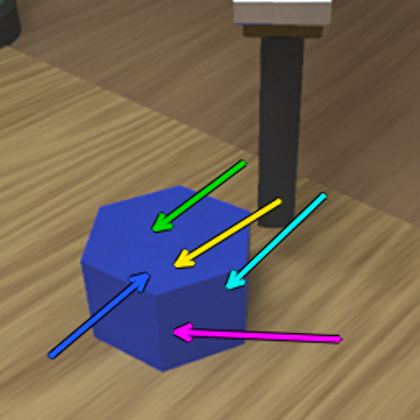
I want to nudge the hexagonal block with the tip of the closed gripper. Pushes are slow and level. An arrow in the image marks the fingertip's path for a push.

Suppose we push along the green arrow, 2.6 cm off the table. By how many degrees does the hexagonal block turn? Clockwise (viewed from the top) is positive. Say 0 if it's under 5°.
-29
